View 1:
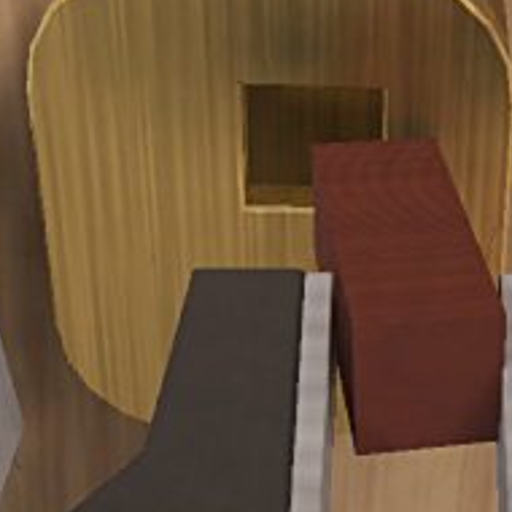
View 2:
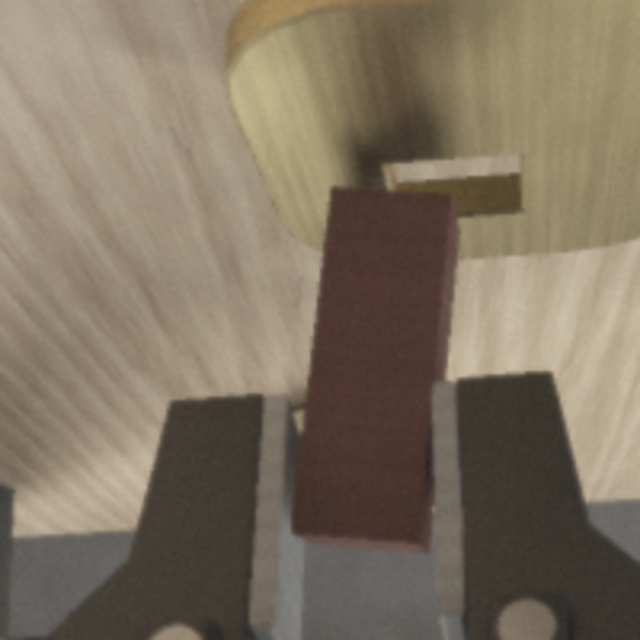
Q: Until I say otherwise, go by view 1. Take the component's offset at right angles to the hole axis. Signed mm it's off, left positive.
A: -6.3 mm
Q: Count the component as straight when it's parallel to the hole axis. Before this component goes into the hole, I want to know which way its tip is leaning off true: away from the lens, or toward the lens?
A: Away from the lens
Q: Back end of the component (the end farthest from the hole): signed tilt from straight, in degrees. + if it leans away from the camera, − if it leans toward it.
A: -6°
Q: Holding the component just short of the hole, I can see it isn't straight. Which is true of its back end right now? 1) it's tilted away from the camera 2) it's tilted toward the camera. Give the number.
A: 2
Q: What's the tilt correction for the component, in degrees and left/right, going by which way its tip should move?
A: 9° right
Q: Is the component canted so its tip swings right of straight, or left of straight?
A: Left
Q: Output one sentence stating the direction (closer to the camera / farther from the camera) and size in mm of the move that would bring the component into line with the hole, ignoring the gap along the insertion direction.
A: Move it 2.7 mm closer to the camera.
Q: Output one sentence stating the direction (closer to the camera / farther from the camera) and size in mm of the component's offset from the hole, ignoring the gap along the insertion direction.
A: The component is 2.7 mm farther from the camera.
